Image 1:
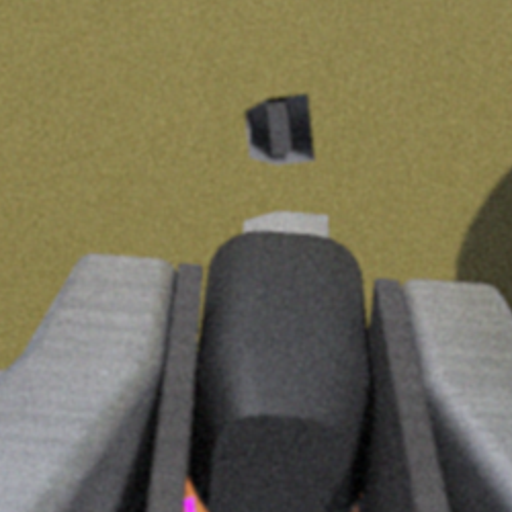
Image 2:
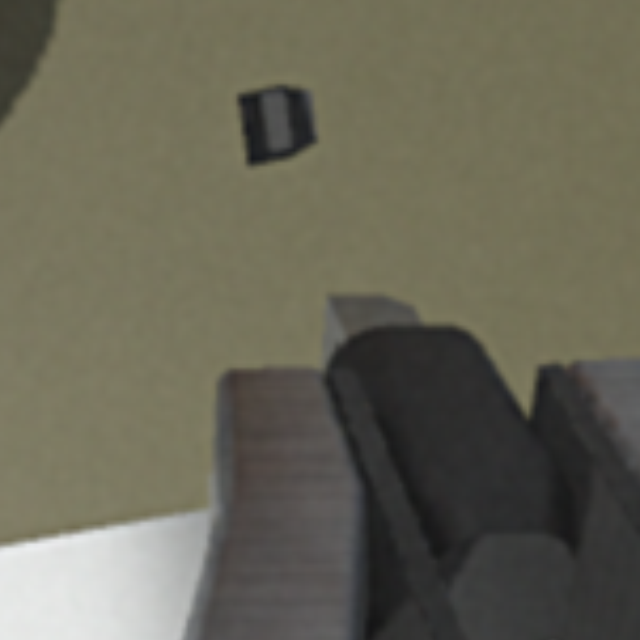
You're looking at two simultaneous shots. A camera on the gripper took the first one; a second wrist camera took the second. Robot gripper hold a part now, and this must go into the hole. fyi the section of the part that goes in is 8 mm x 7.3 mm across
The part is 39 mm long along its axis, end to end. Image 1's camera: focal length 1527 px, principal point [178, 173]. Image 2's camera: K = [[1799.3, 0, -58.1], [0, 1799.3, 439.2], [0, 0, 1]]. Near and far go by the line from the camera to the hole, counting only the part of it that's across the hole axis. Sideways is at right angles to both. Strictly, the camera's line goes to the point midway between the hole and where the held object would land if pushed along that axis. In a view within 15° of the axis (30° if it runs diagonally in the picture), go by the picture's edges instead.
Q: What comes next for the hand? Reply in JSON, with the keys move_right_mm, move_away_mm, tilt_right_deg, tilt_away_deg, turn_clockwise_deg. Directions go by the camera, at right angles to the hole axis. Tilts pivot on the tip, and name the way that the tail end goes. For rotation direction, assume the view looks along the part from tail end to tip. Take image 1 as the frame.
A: {"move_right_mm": 0.2, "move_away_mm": 2.5, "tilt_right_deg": 1, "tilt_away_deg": -1, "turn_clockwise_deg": -11}
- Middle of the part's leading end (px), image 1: [282, 252]
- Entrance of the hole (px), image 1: [279, 130]
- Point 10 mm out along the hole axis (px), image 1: [280, 158]
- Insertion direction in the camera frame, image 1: [0.05, -0.34, 0.94]
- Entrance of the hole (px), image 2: [278, 123]
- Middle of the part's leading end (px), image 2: [365, 336]
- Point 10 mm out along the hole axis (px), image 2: [294, 160]
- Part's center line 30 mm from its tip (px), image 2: [463, 529]
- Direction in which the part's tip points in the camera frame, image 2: [-0.02, -0.50, 0.87]
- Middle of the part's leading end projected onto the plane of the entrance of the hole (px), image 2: [281, 146]
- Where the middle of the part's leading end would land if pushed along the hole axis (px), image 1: [276, 110]
